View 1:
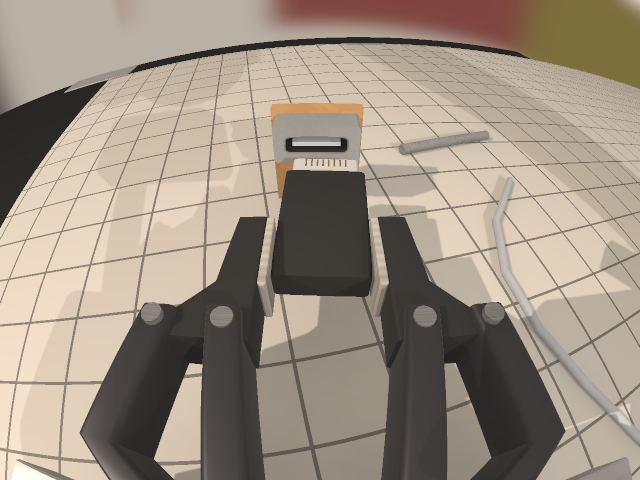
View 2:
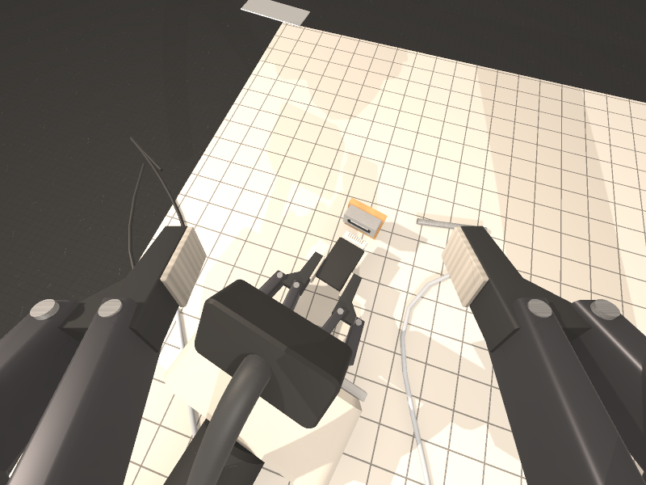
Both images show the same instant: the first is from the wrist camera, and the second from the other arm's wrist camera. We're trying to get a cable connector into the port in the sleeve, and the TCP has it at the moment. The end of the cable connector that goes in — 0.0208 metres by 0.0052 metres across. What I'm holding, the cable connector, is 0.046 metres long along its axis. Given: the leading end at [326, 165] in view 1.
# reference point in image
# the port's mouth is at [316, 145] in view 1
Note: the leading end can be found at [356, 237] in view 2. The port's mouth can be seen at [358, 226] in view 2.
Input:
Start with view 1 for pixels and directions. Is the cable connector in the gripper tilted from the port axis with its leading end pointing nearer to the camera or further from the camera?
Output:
nearer
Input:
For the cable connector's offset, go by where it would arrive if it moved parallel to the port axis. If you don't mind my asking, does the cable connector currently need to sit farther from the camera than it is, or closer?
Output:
closer
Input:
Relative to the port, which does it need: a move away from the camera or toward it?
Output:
toward
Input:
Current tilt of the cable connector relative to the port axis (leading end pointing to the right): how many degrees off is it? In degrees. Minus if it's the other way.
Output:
1.7
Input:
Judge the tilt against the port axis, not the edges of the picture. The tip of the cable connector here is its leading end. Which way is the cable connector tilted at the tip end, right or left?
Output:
Right
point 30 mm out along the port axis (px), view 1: [314, 200]
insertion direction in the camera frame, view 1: [0.01, -0.73, 0.69]
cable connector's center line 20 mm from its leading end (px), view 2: [344, 256]
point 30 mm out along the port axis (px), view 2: [341, 255]
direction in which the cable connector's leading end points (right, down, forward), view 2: [0.54, -0.81, 0.24]
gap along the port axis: 9 mm
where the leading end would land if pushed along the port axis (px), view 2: [361, 229]
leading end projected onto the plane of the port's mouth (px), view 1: [325, 151]
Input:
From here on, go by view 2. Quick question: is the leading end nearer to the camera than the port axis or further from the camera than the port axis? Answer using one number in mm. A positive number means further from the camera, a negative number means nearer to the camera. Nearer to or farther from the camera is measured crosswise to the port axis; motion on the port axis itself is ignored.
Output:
2
